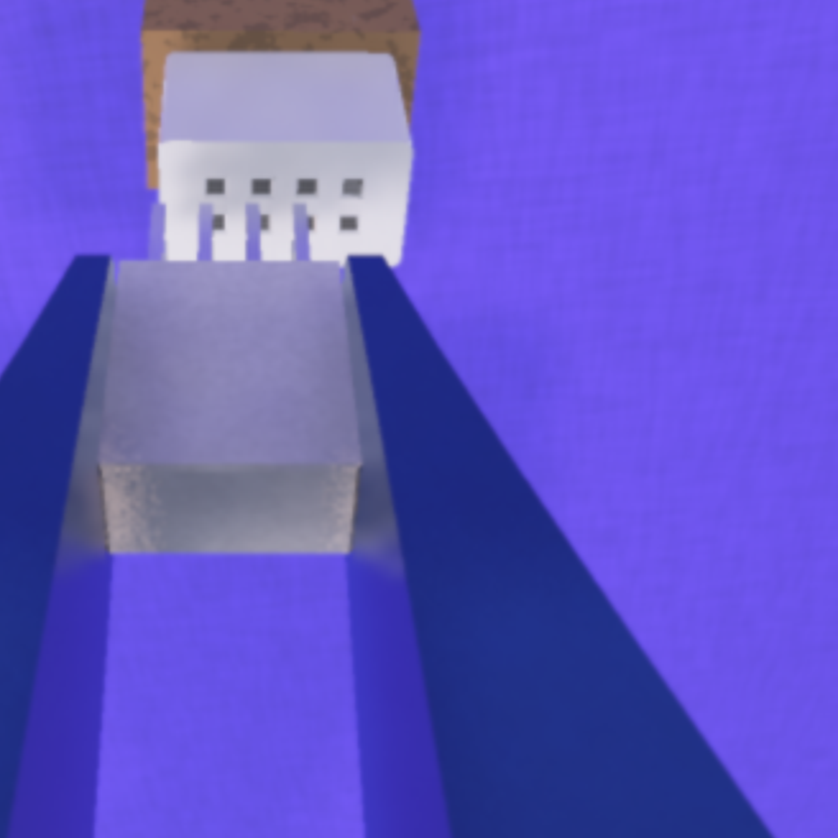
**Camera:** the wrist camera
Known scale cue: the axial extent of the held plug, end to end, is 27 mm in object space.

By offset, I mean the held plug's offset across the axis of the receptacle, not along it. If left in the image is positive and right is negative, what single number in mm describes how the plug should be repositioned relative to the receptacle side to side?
-4 mm
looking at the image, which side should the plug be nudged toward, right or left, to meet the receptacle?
right
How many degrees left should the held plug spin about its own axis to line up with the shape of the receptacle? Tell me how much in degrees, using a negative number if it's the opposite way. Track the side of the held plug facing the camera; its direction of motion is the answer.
0
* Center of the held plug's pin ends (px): x=229, y=227
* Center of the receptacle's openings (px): x=283, y=206
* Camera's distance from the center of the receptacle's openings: 9.5 cm
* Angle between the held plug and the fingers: 0°
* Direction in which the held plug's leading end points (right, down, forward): [0.00, -0.61, 0.79]
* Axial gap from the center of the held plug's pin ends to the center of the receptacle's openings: 3 mm
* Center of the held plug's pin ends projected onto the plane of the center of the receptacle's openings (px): x=229, y=207
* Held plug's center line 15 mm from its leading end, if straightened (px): x=229, y=365
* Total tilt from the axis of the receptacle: 0°
